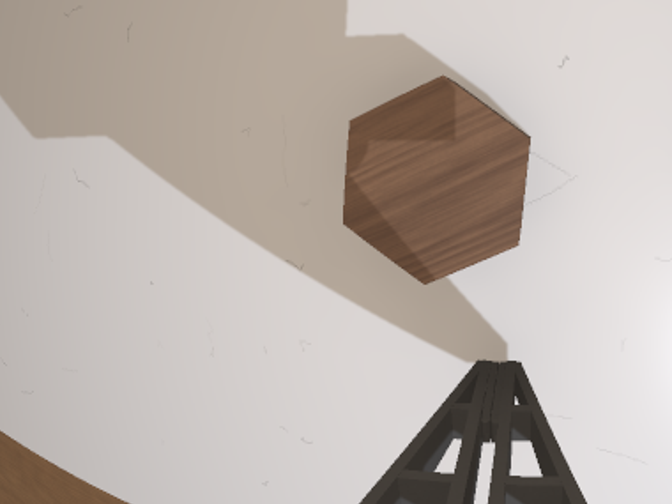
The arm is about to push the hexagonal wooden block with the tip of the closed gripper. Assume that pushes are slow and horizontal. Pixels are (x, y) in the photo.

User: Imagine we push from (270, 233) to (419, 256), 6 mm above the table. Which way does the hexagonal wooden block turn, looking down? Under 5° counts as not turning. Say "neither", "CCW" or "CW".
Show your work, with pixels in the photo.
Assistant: In the photo, it goes mostly right.
The center of mass is at (438, 178).
The push's line passes below the center of mass.
Pushing right, below the center of mass, turns it counterclockwise.
Answer: CCW
